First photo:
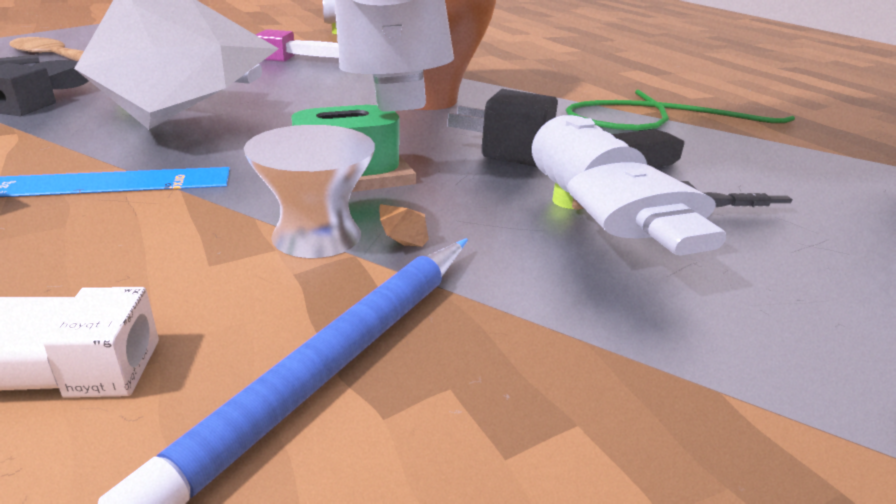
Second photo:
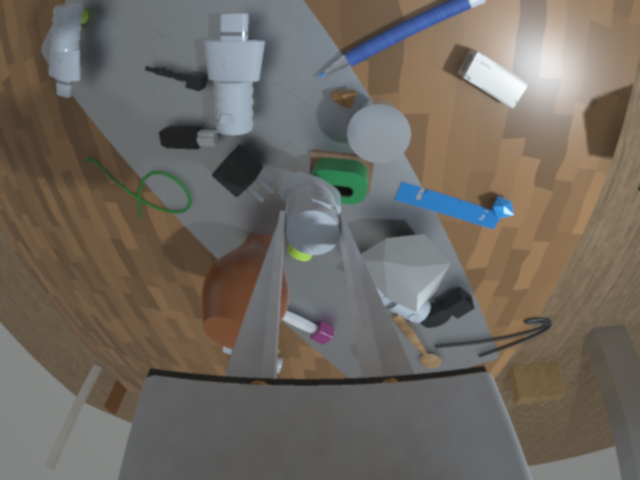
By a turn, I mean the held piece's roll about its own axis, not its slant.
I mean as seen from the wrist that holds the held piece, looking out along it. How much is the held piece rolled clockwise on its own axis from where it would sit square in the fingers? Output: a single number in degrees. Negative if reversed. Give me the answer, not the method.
17.9
